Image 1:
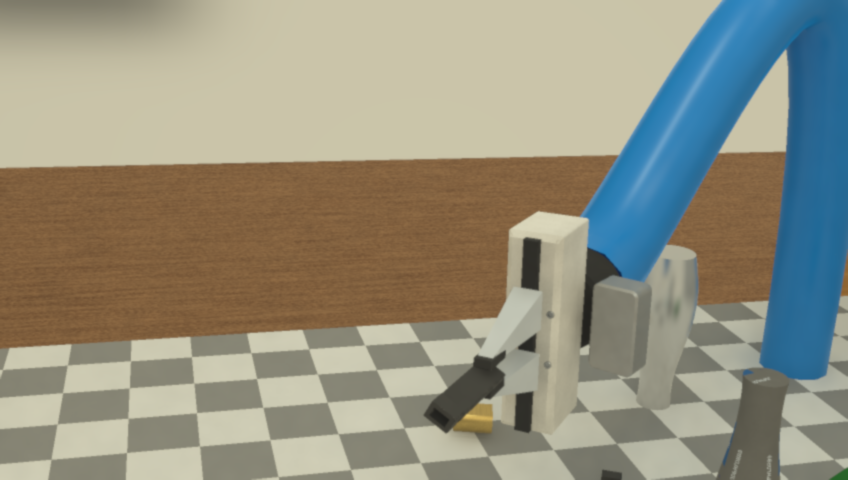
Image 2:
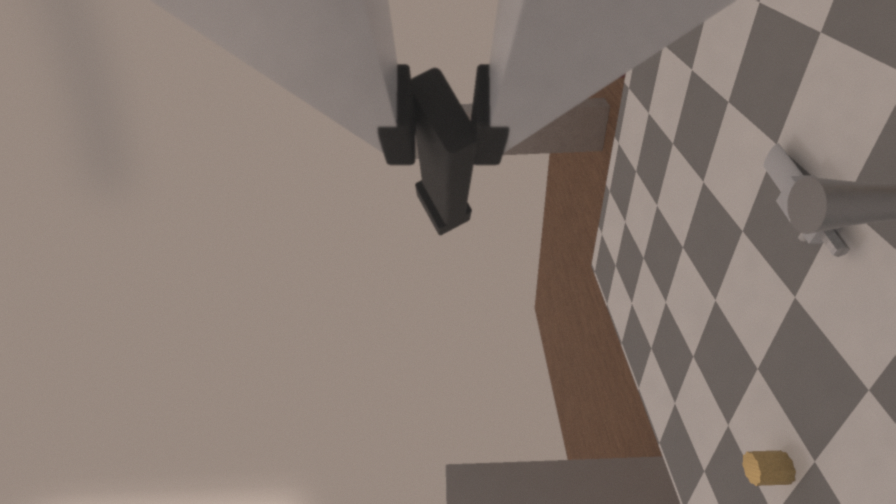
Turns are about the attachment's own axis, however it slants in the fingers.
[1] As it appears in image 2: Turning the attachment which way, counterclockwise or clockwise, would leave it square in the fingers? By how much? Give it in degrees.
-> 28 deg clockwise
